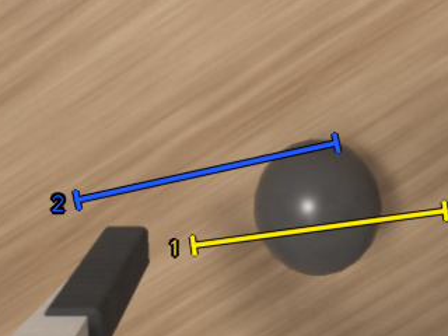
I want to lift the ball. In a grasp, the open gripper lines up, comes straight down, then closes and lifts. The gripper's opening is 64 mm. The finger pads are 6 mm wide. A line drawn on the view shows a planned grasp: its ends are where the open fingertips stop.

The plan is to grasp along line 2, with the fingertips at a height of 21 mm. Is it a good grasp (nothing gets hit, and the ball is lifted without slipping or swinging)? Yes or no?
No
